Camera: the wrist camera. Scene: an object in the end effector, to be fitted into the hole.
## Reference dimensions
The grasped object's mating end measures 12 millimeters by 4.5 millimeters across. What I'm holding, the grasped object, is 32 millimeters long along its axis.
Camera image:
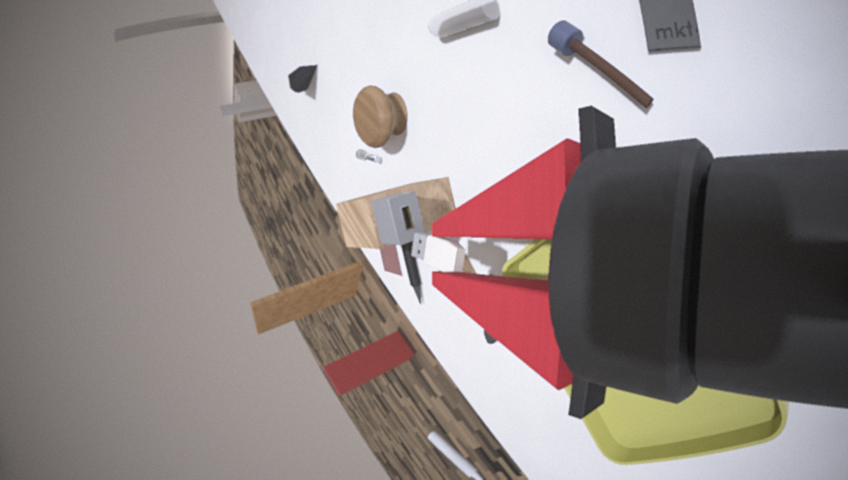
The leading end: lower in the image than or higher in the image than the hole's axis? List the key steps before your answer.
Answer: Leading end at (416, 244), hole at (407, 217)
Gap along the axis ≈ 13.0 mm
Pushed straight in, it lands at (402, 243)
Its miss has a component of 25.5 px down in the image
Scale that way ≈ 1.85 px/mm
Offset = 25.5 / 1.85 = 13.8 mm
Answer: Lower
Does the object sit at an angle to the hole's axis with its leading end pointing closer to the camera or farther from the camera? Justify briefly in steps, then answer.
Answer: Leading end at (416, 244)
30 mm back along its center line: (456, 258)
If it were straight, that would be at (454, 245)
The difference has a component of 3.4 px farther from the camera
At about 1.69 px/mm, that's 3.4 / 1.69 = 2.0 mm
Its back end leans asin(2.0 / 30) = 4° that way, so its leading end points closer to the camera
Answer: Closer
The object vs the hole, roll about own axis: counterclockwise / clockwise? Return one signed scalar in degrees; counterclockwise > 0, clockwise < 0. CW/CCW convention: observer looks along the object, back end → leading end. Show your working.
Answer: Across its leading end, its midline runs from (414, 255) to (417, 232)
Matched to the hole, that would run from (417, 254) to (414, 233)
So it's rolled about 17° clockwise
Answer: -17
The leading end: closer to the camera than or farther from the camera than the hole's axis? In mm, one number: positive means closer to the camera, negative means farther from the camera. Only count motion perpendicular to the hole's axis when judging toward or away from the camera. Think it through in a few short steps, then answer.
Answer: Leading end at (416, 244), hole at (407, 217)
Gap along the axis ≈ 13.0 mm
Pushed straight in, it lands at (402, 243)
Its miss has a component of 5.3 px closer to the camera
Scale that way ≈ 1.55 px/mm
Offset = 5.3 / 1.55 = 3.4 mm
Answer: 3.4
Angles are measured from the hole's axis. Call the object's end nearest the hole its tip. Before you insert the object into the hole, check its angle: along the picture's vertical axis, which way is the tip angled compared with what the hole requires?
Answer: Up
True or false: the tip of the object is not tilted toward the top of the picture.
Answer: False
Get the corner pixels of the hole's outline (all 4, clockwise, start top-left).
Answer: (401, 207), (408, 205), (414, 227), (406, 230)
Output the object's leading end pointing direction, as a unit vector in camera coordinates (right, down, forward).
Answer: [-0.64, -0.21, 0.74]
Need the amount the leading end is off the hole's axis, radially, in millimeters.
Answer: 14.2
